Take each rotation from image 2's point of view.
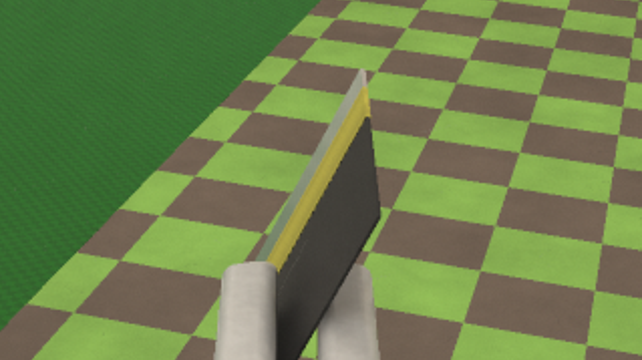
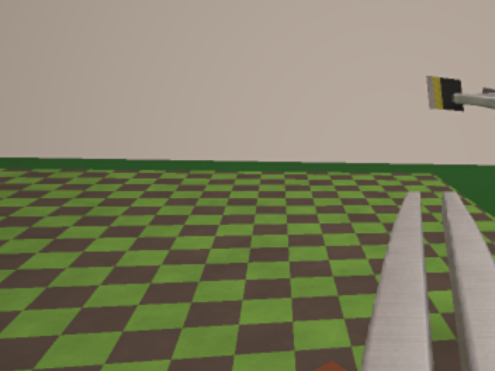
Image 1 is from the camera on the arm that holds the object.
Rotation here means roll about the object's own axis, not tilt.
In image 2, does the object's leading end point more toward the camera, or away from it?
toward

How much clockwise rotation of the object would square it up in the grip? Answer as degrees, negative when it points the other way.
26.1
